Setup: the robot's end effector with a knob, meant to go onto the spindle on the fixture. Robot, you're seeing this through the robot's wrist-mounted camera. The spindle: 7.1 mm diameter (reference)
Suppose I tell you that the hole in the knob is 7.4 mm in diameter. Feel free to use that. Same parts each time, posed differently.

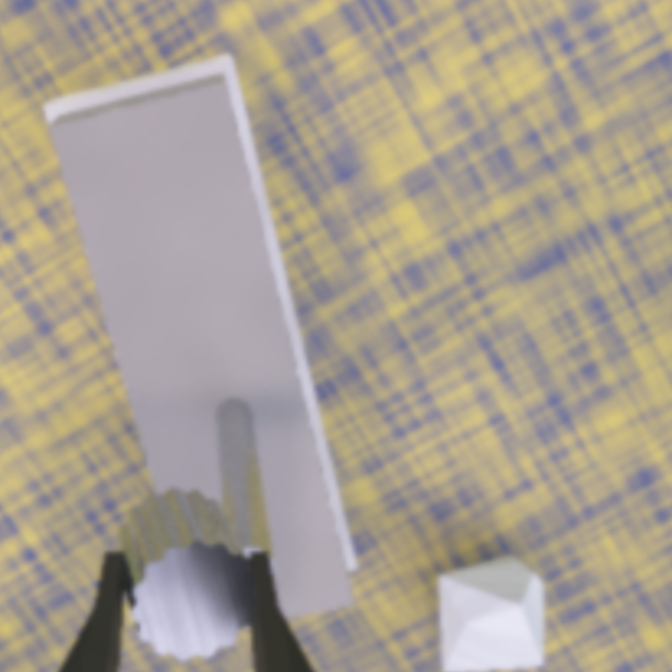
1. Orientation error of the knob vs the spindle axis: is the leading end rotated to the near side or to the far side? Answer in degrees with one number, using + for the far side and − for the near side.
2
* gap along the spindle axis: 1.9 mm

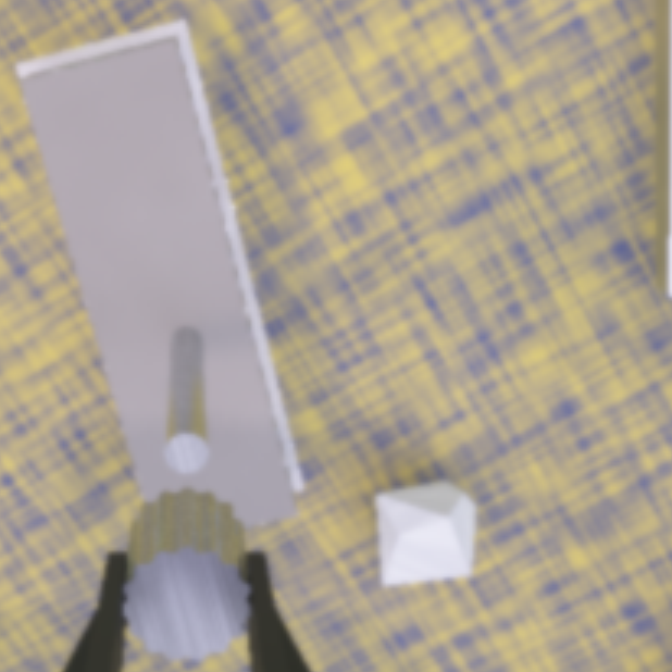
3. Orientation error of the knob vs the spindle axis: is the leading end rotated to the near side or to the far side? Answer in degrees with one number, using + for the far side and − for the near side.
0
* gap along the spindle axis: 25.2 mm

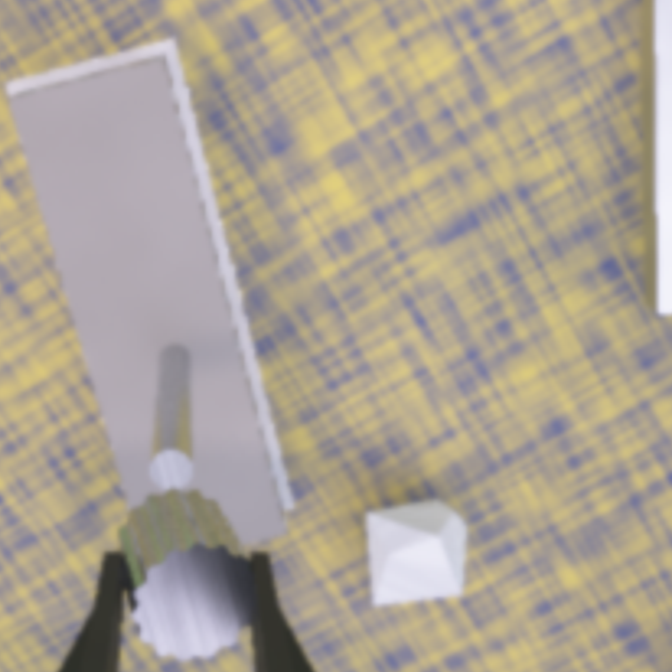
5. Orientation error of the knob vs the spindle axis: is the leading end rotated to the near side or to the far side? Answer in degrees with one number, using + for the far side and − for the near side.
1
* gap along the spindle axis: 24.7 mm

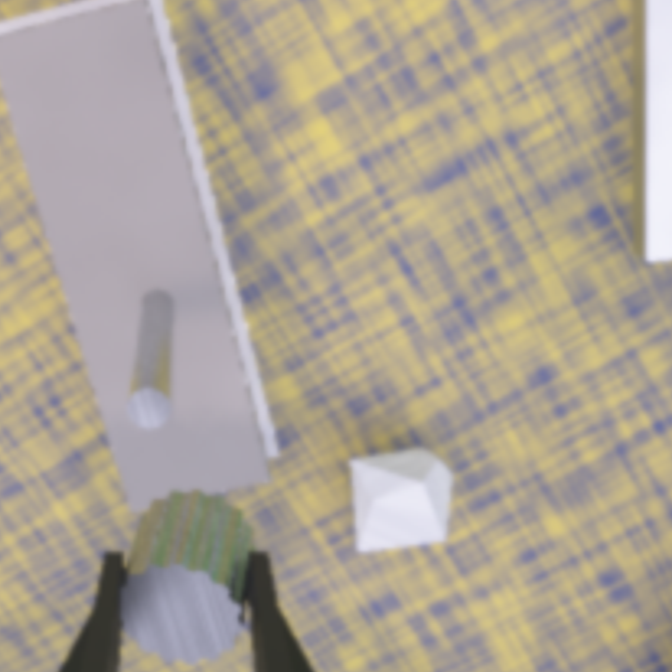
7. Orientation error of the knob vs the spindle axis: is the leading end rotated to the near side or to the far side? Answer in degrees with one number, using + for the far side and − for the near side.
-9
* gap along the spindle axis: 26.4 mm
